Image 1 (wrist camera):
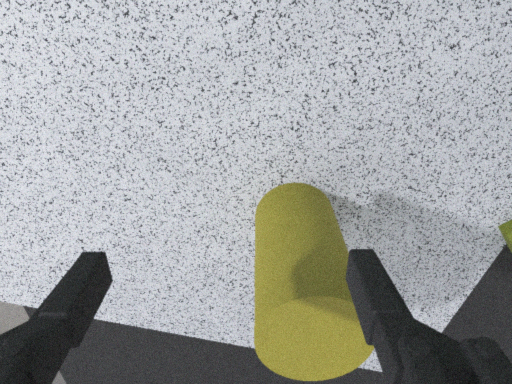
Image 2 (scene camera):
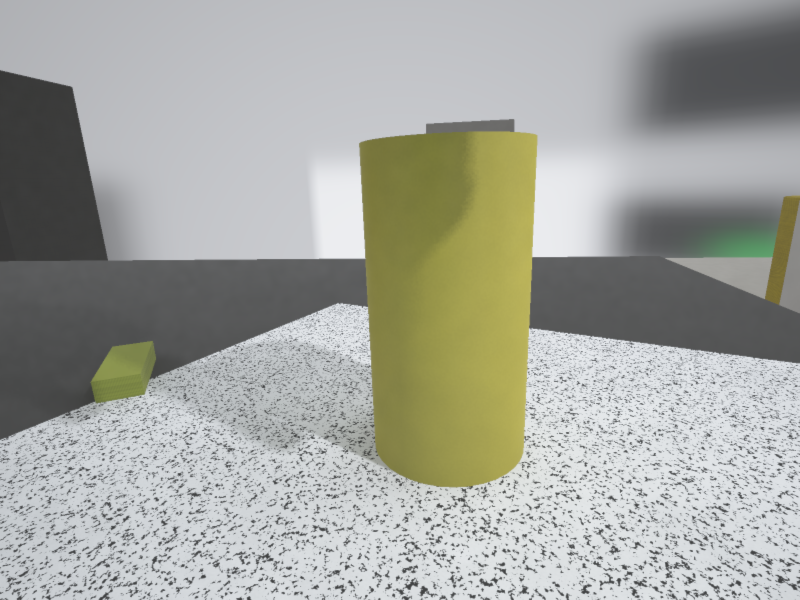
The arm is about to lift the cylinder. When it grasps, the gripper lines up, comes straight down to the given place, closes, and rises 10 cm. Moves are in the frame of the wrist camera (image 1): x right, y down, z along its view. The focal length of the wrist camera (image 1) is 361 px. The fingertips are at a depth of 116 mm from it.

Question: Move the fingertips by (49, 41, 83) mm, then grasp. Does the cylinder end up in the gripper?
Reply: No.

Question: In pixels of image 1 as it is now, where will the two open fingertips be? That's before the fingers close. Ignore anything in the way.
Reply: (260, 309) and (398, 308)

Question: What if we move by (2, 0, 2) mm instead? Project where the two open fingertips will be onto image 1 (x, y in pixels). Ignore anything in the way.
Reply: (117, 265) and (350, 263)

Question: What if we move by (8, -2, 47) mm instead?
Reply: (169, 241) and (338, 240)

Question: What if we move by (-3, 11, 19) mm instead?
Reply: (122, 286) and (325, 284)

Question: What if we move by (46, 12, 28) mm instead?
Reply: (254, 281) and (446, 279)
